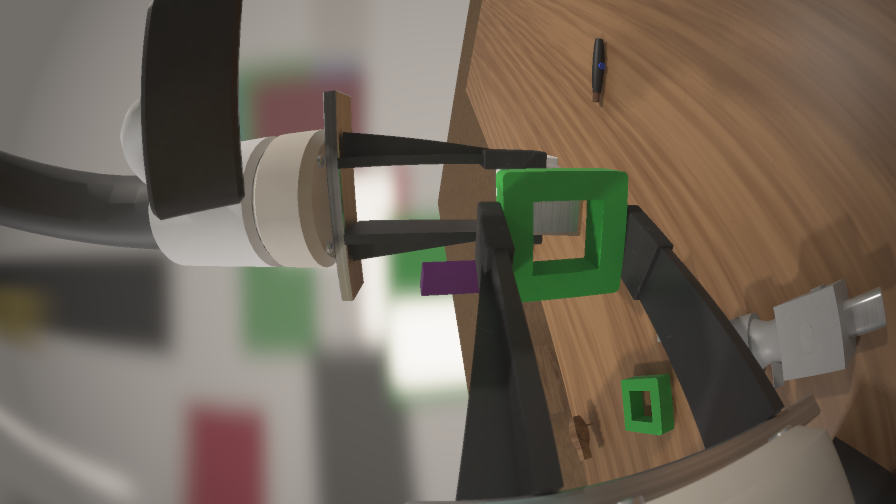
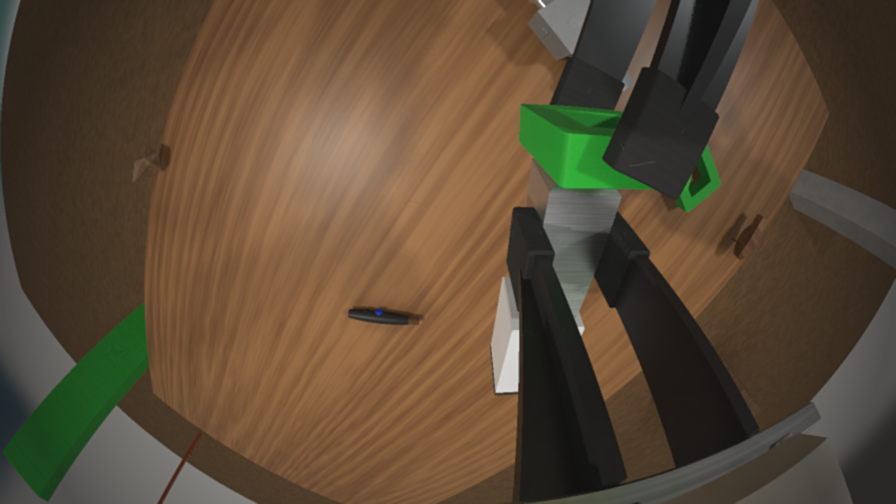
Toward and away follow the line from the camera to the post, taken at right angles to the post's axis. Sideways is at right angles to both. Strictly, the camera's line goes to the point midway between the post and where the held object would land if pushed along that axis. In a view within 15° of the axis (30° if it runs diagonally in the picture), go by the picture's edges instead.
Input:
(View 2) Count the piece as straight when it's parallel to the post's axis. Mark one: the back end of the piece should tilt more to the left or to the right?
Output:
right
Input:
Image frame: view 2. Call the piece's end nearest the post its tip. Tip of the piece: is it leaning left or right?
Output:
Right.
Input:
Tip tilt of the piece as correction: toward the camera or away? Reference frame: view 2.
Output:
As correction, the tip should be tilted 4° away from the camera.
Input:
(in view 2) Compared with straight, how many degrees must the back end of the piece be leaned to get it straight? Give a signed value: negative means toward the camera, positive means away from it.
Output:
-4°
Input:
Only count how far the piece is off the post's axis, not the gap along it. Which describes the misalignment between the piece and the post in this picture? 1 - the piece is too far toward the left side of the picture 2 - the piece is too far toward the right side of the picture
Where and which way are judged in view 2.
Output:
2
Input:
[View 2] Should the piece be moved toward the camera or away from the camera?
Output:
toward the camera
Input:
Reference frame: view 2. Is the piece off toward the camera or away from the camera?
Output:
away from the camera
